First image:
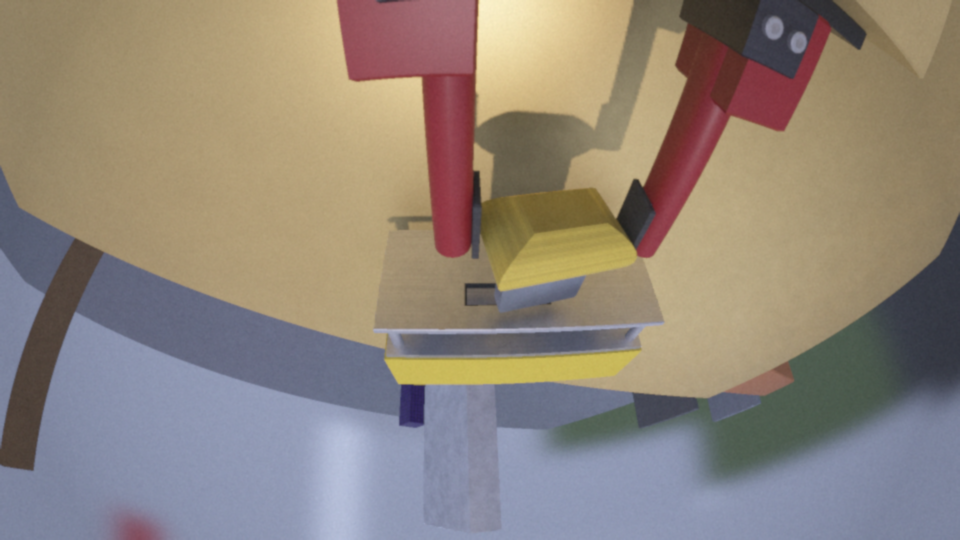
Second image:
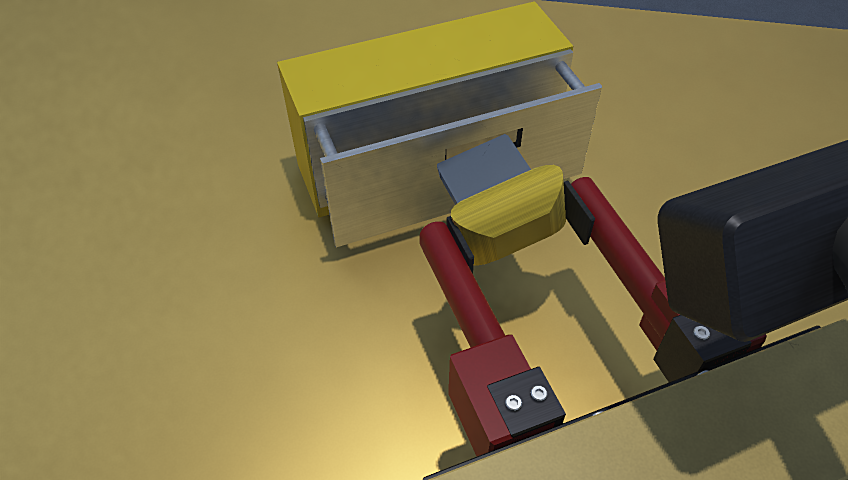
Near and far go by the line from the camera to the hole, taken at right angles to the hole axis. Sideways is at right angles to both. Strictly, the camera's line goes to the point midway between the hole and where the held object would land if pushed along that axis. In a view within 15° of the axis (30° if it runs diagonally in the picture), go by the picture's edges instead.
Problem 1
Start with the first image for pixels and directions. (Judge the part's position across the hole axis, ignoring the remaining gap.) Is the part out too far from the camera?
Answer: No
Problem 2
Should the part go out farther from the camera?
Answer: Yes
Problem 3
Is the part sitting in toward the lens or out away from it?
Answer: in
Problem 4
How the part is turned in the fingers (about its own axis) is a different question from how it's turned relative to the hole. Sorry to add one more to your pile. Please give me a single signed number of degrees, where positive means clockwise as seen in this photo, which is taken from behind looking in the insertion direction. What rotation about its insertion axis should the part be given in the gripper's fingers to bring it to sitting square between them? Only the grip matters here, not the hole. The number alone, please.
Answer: 12
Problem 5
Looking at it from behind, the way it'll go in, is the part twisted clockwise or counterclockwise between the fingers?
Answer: counterclockwise
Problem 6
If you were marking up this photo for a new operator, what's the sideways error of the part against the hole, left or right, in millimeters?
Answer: Right, 10.9 mm
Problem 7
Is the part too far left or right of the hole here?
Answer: right
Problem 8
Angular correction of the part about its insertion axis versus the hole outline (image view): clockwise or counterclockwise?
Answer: clockwise
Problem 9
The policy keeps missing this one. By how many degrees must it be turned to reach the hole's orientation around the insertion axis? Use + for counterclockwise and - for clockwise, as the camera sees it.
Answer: -12°
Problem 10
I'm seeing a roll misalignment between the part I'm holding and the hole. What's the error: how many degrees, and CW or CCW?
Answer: 12° CCW
